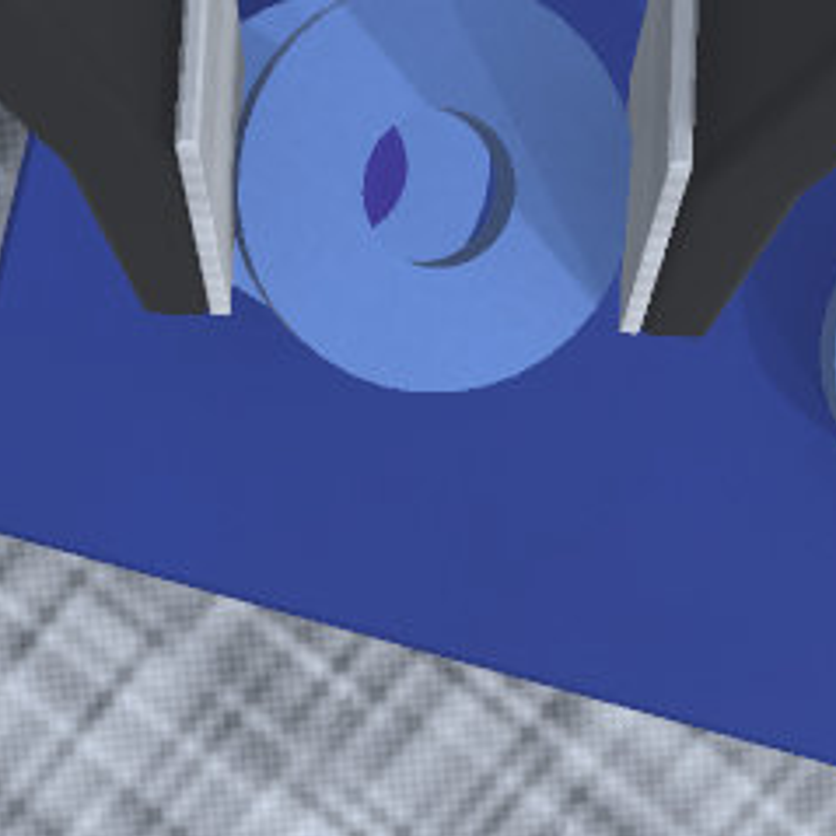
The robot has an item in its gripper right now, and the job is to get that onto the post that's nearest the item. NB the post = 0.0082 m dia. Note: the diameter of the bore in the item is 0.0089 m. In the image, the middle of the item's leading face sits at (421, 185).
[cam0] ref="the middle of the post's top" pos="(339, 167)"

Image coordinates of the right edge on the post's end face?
(383, 167)
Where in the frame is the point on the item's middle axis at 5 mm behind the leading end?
(436, 188)
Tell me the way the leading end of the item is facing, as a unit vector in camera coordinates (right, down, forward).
[-0.13, -0.28, 0.95]
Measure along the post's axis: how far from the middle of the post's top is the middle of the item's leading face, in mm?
Unclear when looking along the axis: roughly 0 to 11 mm. A side view would help.
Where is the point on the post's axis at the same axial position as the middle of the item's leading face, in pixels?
(340, 167)
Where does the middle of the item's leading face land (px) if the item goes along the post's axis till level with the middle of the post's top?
(420, 184)
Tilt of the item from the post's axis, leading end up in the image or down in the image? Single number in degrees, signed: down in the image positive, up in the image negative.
-0.7
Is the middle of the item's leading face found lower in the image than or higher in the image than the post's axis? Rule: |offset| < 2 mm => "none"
none
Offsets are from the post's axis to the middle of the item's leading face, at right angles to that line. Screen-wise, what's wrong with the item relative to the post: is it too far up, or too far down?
It's too far down on the screen.
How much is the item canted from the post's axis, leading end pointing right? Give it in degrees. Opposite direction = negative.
-7.1
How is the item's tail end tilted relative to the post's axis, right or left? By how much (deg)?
7.1 deg right
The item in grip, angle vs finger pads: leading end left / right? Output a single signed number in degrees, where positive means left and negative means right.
10.0
